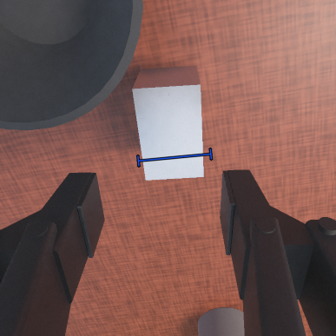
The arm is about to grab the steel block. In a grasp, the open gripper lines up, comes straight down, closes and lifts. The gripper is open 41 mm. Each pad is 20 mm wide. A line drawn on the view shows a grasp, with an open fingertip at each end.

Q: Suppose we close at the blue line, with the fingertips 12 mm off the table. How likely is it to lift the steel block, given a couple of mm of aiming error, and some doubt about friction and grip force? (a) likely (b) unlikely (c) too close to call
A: a
